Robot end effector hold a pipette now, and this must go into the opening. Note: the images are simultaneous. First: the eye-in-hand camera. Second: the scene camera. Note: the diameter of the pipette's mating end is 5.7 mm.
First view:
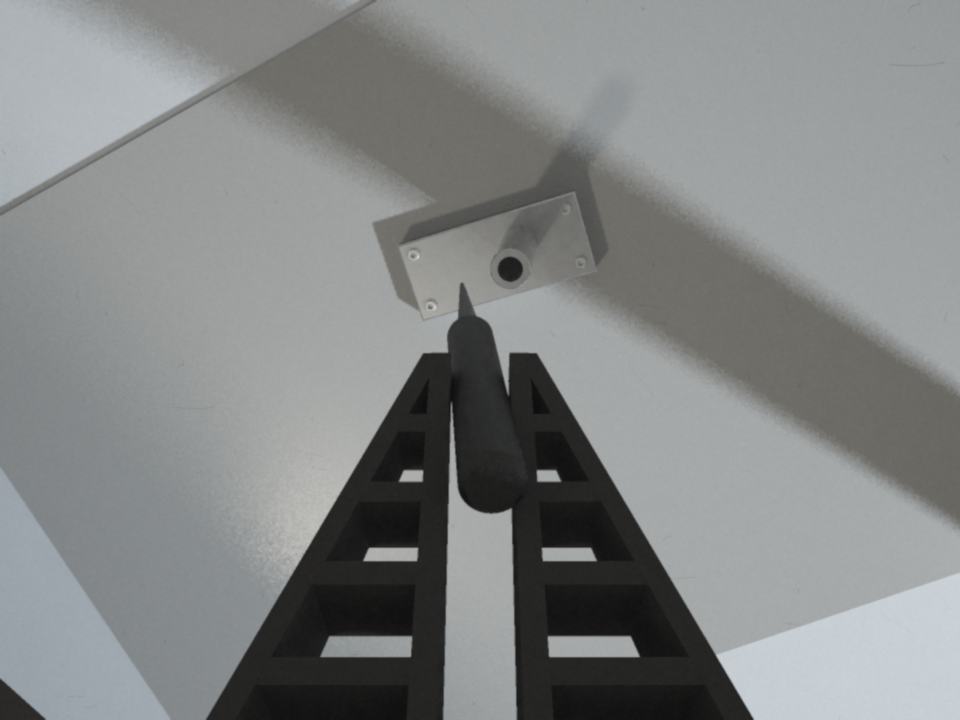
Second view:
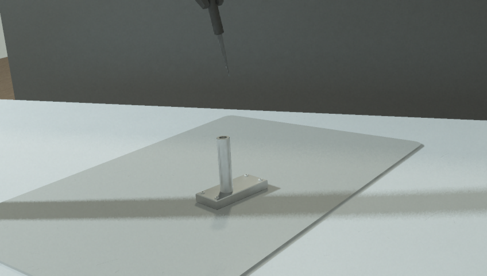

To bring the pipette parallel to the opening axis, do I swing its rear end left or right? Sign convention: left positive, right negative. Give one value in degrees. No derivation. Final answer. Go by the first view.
+9
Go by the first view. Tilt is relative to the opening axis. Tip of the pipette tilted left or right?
Left
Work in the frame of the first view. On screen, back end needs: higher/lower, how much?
Higher, 3°
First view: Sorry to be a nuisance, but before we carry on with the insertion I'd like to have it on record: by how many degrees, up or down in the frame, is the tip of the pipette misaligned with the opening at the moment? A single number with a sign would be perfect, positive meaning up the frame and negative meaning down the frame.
+3°
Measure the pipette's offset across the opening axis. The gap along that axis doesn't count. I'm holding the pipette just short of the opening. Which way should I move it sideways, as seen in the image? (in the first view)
Right.
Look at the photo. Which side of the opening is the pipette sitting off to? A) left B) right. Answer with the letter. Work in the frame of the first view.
A
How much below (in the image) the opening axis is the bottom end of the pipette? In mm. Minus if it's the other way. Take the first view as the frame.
-7.7
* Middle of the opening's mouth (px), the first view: (510, 269)
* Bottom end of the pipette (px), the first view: (462, 284)
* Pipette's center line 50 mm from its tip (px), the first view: (471, 346)
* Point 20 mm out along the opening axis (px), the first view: (505, 281)
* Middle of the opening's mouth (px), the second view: (223, 137)
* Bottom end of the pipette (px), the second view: (229, 76)
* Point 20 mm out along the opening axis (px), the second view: (221, 118)
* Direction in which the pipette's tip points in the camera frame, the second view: [0.22, 0.92, 0.31]
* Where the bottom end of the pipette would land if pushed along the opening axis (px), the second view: (233, 137)
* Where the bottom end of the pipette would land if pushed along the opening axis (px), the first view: (485, 245)
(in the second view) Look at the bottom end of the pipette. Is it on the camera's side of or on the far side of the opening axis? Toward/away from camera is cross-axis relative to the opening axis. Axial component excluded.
Camera's side
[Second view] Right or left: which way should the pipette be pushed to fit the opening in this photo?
It should be pushed to the left.
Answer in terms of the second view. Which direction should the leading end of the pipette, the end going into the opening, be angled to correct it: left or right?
left
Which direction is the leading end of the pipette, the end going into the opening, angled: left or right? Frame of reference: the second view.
right
